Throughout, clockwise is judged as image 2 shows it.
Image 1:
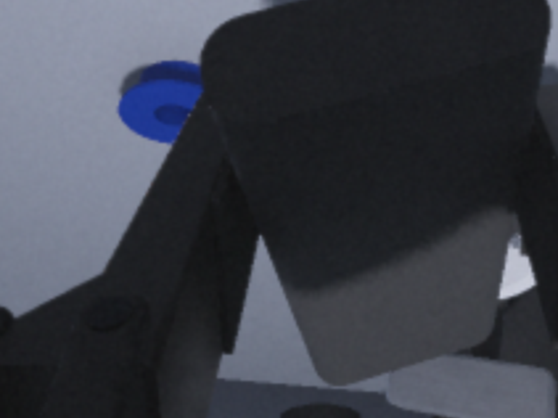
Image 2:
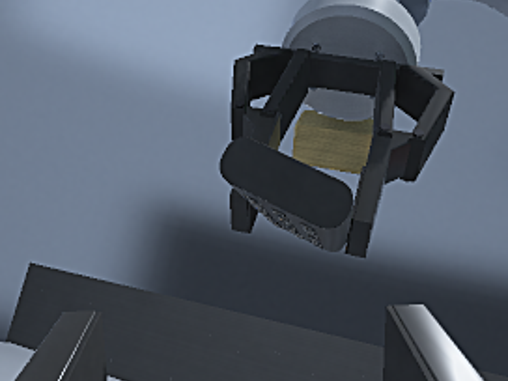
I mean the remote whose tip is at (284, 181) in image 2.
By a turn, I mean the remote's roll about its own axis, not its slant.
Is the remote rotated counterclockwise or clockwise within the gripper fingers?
clockwise

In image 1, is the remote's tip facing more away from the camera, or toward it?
away

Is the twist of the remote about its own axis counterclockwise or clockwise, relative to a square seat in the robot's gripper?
clockwise
